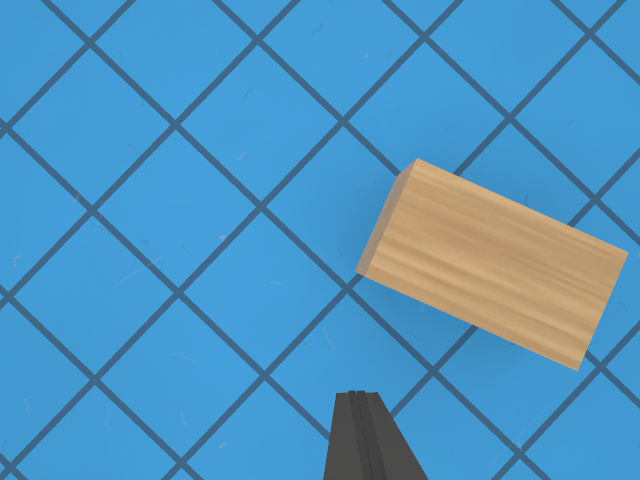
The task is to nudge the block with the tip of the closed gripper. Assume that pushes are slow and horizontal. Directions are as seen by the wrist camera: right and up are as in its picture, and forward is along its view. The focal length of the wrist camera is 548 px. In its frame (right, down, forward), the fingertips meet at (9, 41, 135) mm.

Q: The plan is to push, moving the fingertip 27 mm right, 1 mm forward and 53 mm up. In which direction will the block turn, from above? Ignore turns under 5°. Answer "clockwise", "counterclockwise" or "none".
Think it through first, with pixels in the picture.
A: The push goes from (356, 408) to (464, 191).
In the picture, it goes mostly up.
The center of mass is at (477, 262).
The push's line passes left of the center of mass.
Pushing up, left of the center of mass, turns it clockwise.
Answer: clockwise

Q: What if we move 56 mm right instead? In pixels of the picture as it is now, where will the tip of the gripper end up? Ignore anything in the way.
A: (582, 408)

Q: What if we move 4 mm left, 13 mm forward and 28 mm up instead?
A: (339, 291)

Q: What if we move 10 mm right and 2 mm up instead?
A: (395, 399)

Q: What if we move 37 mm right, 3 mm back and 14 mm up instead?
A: (511, 352)
